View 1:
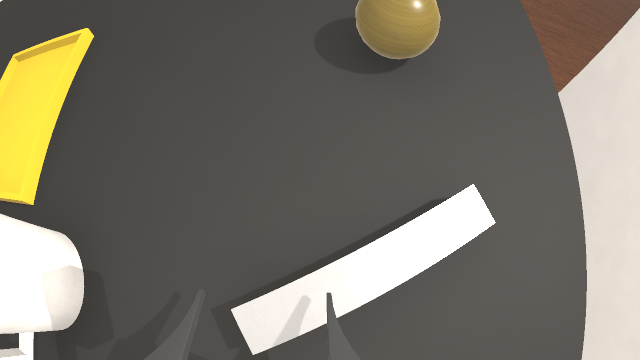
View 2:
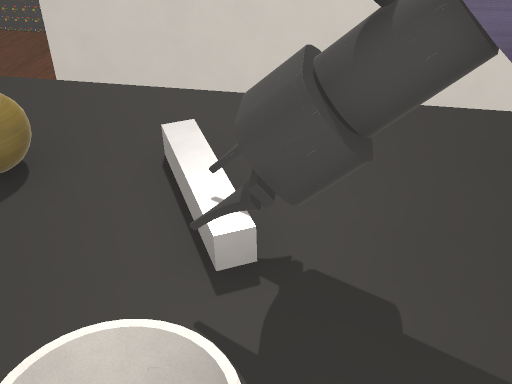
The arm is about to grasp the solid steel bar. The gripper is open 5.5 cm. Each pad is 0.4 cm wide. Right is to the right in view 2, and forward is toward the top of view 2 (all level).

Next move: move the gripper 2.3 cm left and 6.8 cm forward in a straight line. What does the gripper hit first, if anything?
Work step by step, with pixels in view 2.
Path of the gripper's tip: [202, 197] to [175, 140]
Height above the table: 3.9 cm to 3.9 cm
Nothing is in the way.
Answer: Nothing
